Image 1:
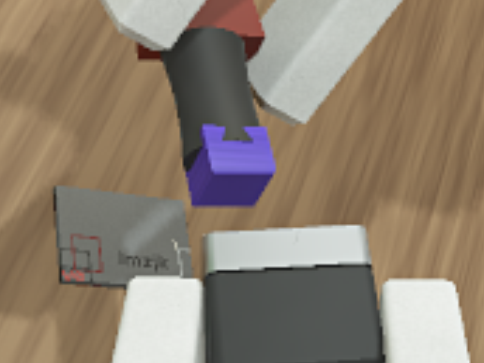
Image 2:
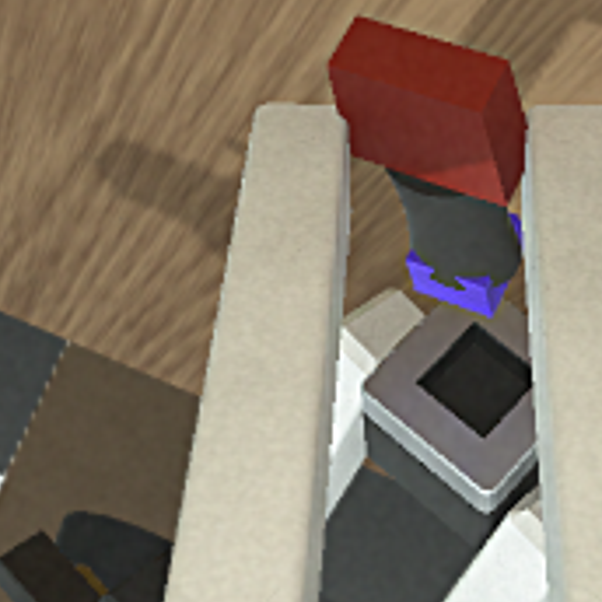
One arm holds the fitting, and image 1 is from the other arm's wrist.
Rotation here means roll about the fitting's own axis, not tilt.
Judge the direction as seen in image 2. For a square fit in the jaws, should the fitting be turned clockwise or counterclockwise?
counterclockwise

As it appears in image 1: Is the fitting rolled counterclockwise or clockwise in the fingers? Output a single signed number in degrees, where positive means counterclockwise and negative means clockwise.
25
